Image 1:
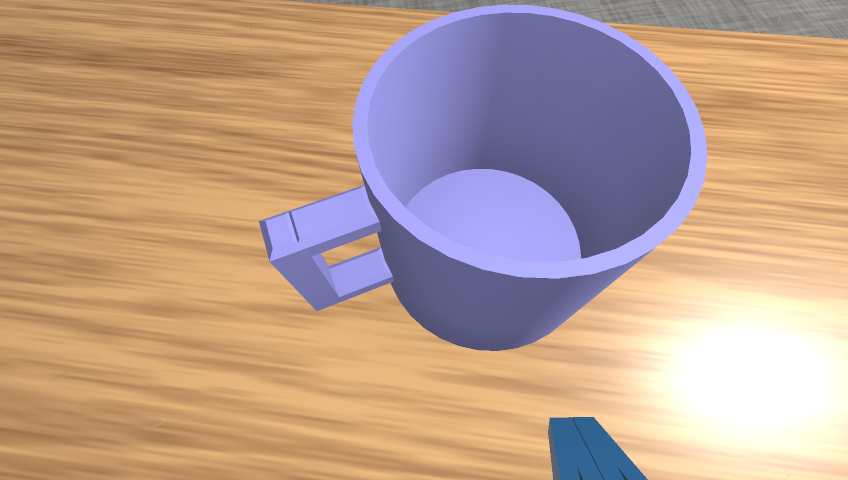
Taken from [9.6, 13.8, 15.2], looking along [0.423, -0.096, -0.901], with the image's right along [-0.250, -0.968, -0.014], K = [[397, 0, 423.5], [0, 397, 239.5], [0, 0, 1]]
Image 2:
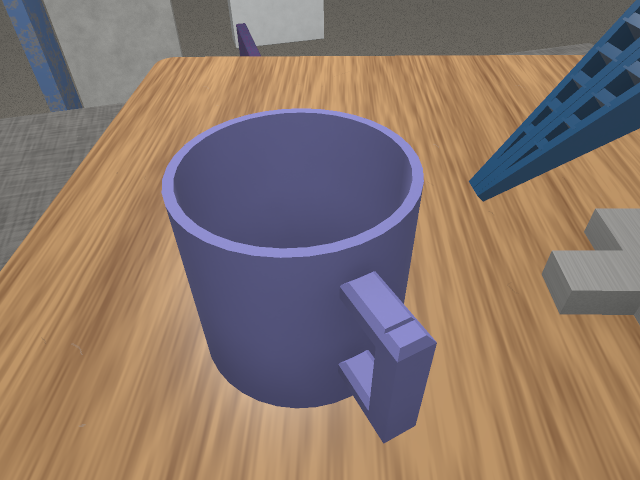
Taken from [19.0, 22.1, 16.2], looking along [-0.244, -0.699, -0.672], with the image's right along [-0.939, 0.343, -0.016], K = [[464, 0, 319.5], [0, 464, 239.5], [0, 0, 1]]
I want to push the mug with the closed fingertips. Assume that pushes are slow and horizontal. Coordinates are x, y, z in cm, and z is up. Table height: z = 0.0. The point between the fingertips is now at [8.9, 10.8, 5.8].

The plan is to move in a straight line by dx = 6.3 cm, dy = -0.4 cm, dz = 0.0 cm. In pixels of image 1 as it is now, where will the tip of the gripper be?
[492, 182]

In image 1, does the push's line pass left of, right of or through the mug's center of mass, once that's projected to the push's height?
Through it

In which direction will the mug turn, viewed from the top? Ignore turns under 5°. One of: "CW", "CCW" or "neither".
neither

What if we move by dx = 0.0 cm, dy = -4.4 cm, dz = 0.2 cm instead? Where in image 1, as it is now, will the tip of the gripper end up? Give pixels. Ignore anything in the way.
[760, 369]

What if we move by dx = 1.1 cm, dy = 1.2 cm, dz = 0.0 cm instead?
[499, 385]
